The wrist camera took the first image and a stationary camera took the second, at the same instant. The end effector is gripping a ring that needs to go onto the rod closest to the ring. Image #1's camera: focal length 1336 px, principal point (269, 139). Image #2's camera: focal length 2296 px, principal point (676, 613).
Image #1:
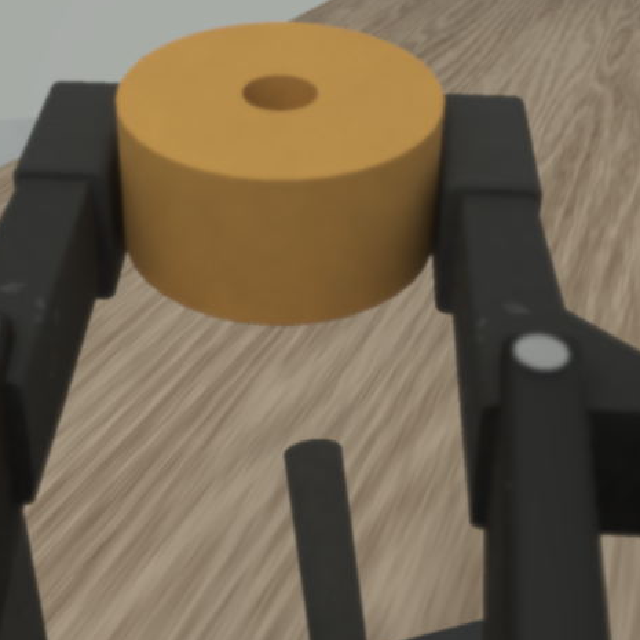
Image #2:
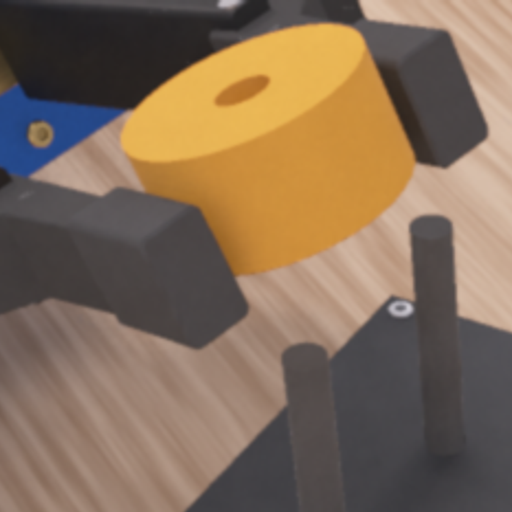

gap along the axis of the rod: 27 mm
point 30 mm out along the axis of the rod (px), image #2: (284, 188)

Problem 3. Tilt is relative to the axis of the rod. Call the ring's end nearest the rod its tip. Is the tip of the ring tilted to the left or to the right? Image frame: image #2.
The tip is tilted to the right.

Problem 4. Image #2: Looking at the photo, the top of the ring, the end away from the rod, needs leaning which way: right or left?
right

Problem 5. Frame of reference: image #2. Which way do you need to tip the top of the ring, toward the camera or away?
toward

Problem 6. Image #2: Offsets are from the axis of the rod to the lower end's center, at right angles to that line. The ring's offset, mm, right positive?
1 mm

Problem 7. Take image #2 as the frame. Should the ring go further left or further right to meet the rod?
left
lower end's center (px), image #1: (279, 231)
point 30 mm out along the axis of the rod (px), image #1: (280, 213)
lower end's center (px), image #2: (297, 206)
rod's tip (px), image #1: (312, 451)
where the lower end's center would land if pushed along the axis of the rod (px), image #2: (314, 359)
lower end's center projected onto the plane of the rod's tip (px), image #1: (308, 446)
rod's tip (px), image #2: (304, 356)
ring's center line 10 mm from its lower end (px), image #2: (268, 145)

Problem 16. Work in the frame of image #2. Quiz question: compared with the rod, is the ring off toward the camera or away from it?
Toward it

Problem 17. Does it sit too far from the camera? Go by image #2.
No.
